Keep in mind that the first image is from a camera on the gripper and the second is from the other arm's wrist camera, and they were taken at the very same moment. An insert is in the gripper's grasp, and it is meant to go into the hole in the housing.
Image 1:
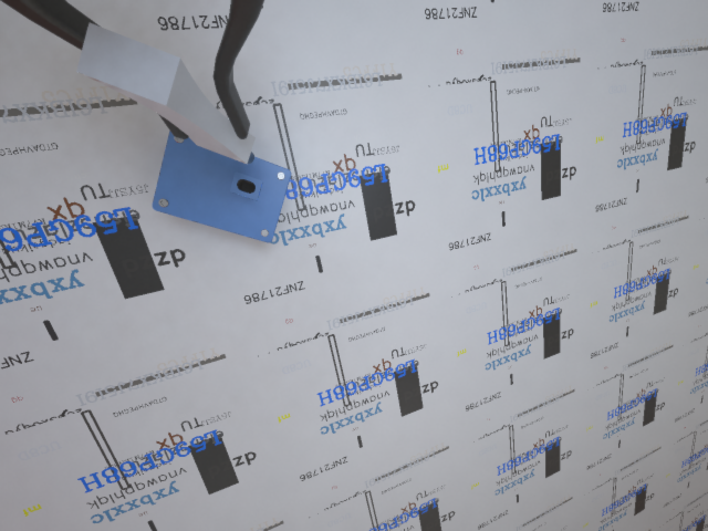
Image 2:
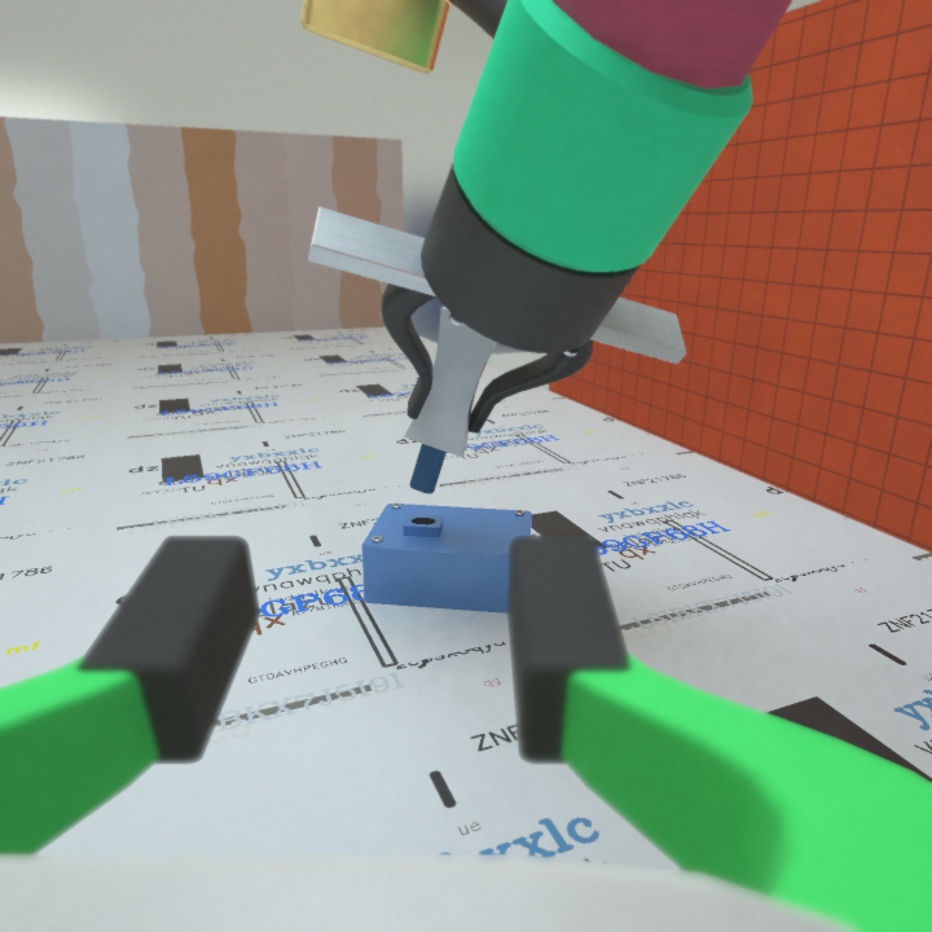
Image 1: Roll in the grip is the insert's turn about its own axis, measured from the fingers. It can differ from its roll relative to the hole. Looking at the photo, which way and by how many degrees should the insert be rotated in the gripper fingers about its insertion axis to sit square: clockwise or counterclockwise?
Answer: counterclockwise, 20°

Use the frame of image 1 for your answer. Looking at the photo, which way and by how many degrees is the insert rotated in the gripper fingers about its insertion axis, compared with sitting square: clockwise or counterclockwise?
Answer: clockwise, 20°

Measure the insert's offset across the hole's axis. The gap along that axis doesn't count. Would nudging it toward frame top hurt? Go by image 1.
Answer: Yes

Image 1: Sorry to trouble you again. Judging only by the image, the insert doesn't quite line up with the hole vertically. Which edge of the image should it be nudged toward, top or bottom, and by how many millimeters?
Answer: Bottom, 12.8 mm

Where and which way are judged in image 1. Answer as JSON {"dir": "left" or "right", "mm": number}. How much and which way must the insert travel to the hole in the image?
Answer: {"dir": "left", "mm": 2.4}

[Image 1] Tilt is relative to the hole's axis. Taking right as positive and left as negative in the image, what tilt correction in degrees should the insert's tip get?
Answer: -15°

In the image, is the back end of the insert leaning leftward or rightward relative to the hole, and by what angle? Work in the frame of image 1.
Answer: Leftward, 15°

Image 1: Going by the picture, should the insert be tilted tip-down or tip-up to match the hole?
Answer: tip-up

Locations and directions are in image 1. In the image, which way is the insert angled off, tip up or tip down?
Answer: Tip down

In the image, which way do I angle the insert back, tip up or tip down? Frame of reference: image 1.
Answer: Tip up
